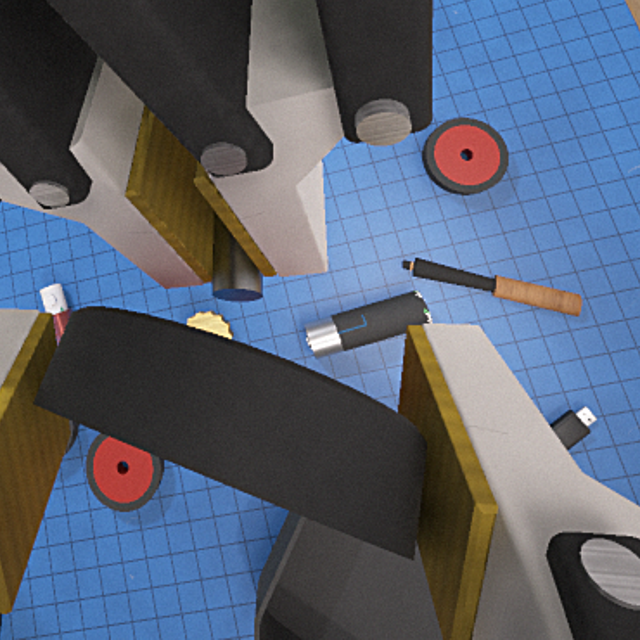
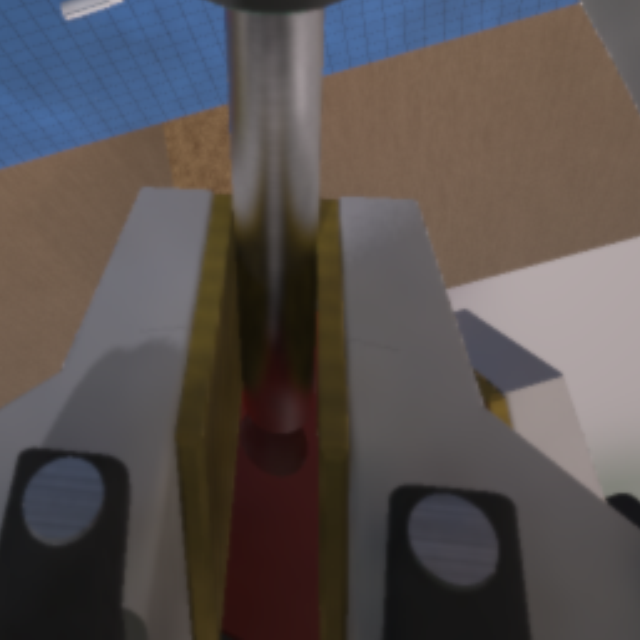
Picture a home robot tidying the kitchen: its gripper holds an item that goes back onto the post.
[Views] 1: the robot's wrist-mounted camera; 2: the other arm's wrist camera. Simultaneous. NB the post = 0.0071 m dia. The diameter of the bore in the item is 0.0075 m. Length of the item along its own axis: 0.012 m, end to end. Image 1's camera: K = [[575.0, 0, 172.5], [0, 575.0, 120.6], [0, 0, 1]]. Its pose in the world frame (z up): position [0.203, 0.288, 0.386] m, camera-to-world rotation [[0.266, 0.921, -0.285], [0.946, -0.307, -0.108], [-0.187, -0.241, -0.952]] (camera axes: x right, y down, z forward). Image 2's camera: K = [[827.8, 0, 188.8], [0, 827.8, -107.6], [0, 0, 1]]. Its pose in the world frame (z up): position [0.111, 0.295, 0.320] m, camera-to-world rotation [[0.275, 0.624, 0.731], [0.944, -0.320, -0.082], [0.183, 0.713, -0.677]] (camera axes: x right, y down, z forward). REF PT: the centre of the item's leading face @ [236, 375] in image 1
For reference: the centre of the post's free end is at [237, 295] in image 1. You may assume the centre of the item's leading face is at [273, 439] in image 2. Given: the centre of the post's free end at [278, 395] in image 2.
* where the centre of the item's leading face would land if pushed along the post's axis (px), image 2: [273, 384]
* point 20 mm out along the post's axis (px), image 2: [279, 497]
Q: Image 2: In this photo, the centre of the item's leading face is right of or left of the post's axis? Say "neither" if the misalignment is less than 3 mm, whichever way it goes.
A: neither
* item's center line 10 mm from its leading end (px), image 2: [251, 494]
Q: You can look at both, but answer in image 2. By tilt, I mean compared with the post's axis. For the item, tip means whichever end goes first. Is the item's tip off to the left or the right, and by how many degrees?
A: The right, 15.0°
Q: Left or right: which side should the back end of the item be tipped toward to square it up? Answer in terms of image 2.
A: Right
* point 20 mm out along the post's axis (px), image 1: [237, 460]
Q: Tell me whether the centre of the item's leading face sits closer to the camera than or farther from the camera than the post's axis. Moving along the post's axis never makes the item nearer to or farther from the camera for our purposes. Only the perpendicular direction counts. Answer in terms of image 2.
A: farther
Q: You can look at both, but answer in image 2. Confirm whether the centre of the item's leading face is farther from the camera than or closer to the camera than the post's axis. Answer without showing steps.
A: farther
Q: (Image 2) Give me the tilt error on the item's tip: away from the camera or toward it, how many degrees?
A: Away from the camera, 6.0°
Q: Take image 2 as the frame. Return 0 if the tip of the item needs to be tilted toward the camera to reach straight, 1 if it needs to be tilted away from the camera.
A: 0
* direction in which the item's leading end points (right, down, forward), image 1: [0.33, -0.82, 0.47]
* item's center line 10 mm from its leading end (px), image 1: [213, 457]
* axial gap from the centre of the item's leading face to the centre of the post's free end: 10.2 mm
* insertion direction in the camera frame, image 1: [0.06, -0.86, 0.51]
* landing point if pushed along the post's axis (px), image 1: [236, 297]
